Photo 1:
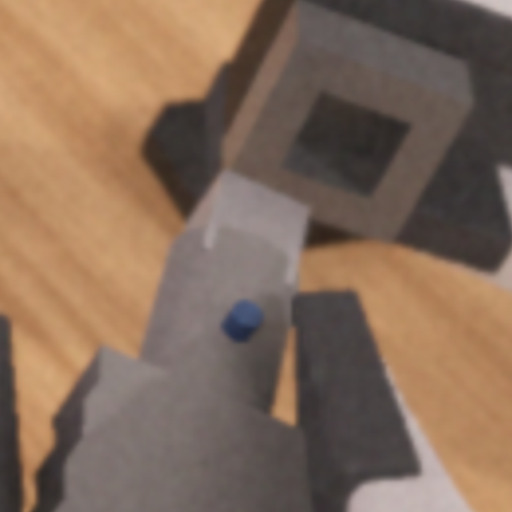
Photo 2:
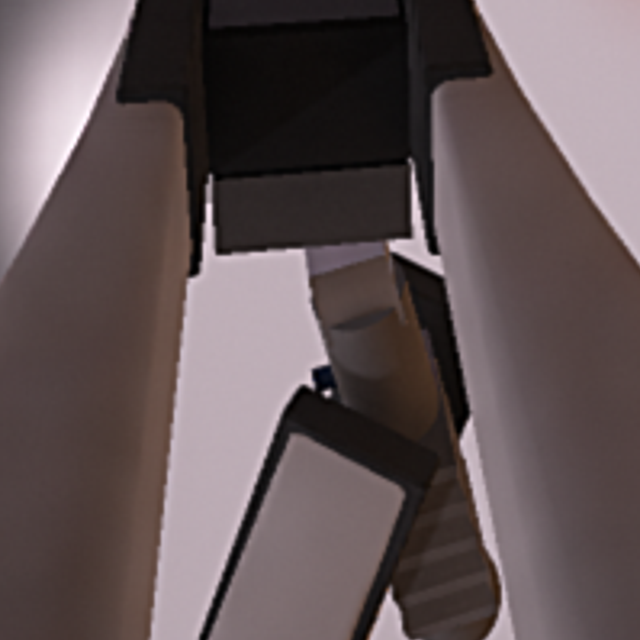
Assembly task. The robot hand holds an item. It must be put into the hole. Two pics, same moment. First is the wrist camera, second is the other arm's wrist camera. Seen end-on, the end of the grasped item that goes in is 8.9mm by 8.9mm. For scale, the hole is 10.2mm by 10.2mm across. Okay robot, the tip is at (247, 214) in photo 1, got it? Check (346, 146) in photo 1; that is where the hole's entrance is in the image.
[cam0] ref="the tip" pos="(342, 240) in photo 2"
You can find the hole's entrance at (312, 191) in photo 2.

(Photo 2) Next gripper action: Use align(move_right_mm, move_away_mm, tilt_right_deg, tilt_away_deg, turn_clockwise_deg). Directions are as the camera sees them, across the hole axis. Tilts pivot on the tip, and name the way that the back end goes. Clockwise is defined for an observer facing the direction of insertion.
align(-3.0, -9.3, -12, -5, -3)

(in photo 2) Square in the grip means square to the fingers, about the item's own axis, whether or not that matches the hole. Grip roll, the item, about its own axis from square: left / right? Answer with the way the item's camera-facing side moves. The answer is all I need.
Right

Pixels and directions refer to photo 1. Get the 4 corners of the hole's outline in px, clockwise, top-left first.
(321, 90), (413, 124), (370, 200), (279, 167)

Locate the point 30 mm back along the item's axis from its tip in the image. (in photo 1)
(184, 468)

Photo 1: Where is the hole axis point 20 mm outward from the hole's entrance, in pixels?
(352, 268)

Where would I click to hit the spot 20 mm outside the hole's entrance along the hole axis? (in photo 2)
(319, 352)

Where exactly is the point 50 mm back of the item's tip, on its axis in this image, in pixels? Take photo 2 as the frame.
(437, 545)

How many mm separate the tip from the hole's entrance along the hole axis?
12.7 mm

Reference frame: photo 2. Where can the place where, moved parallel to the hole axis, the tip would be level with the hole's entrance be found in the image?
(338, 140)

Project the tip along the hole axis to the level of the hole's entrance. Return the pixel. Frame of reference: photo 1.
(249, 139)

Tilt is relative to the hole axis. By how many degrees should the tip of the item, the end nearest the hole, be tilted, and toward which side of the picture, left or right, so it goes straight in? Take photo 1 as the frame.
9° to the left

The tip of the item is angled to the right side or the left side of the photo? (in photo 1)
It is angled to the right side.
